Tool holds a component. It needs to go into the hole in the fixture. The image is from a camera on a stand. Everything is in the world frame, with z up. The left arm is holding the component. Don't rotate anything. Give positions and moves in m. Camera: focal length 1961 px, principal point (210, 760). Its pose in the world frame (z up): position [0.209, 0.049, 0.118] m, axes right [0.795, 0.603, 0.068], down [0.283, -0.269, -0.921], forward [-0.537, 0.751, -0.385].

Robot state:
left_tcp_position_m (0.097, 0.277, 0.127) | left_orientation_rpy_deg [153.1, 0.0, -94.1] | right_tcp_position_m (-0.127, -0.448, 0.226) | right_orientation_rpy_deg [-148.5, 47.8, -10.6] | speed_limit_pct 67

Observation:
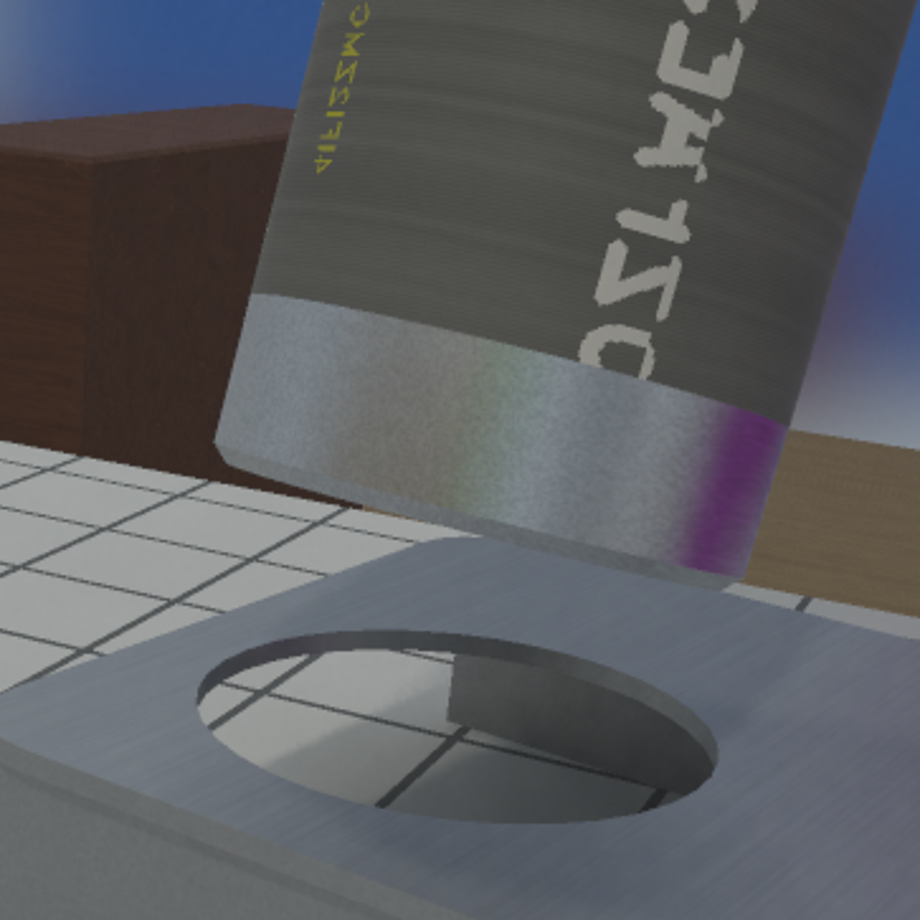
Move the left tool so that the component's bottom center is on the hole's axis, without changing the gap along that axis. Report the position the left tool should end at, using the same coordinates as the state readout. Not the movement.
(0.095, 0.282, 0.127)
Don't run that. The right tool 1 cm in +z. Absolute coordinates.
(-0.127, -0.448, 0.236)
